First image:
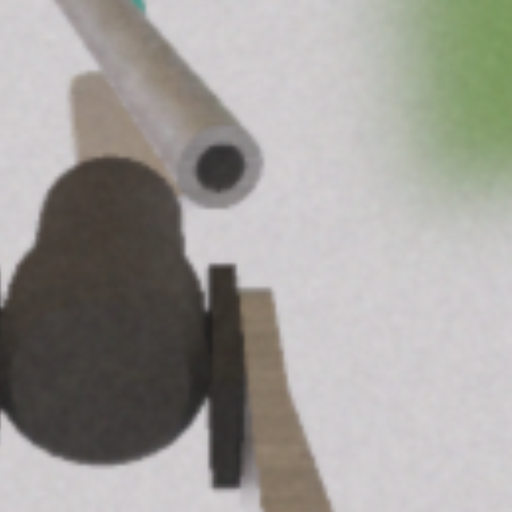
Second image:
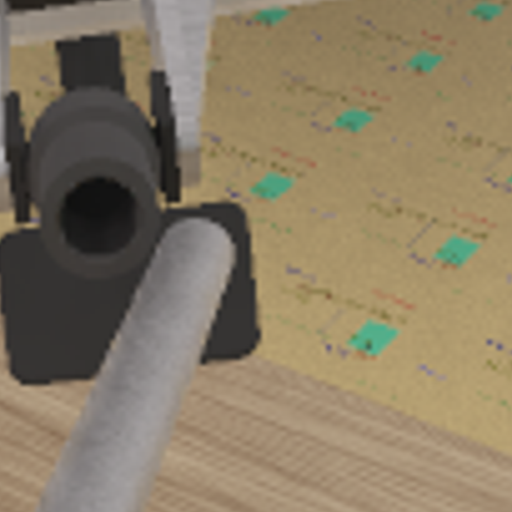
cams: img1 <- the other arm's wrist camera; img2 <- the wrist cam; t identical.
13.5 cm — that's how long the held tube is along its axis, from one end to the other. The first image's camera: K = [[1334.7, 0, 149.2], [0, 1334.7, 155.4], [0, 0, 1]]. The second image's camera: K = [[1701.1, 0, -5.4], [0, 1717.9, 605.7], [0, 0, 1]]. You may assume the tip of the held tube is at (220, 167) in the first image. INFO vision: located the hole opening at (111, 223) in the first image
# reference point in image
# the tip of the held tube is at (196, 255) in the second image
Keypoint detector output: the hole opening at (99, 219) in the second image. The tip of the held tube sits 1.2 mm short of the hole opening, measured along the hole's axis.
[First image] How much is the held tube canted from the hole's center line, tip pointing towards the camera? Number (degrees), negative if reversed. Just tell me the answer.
-1.7
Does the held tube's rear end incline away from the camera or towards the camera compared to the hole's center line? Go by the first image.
towards
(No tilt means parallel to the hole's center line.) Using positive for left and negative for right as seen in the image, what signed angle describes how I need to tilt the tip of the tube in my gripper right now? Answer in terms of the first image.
13.2°
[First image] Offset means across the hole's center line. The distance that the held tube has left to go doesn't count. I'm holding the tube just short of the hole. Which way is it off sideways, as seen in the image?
Right.
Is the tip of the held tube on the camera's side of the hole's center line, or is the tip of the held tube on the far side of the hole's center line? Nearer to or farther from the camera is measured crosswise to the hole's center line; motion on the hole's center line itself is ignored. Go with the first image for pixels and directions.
camera's side
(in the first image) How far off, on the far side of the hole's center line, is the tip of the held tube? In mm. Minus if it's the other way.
-5.3
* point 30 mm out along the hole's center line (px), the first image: (117, 130)
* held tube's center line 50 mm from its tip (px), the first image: (118, 36)
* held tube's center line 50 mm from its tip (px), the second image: (121, 434)
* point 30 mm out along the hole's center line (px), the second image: (109, 300)
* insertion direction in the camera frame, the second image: [0.02, -0.48, 0.88]
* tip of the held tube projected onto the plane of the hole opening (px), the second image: (195, 252)
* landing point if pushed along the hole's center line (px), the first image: (220, 172)
